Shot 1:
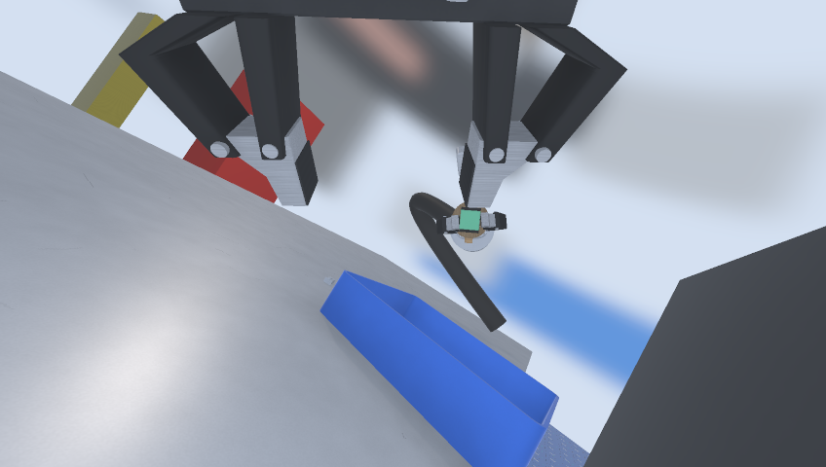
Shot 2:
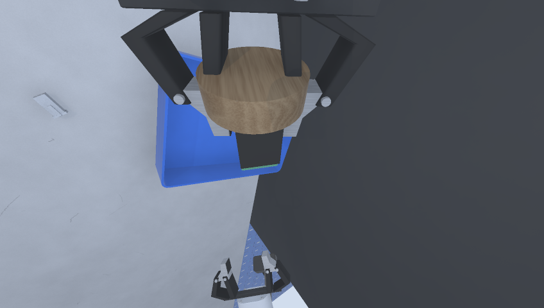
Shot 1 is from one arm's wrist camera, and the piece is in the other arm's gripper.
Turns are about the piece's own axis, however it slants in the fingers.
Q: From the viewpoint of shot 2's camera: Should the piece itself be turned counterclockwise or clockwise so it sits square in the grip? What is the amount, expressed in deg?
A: Clockwise, 9.7 degrees
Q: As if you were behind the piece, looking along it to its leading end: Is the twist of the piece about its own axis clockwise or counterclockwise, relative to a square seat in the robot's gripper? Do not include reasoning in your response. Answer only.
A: Counterclockwise
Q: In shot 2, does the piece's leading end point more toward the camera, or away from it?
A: Away
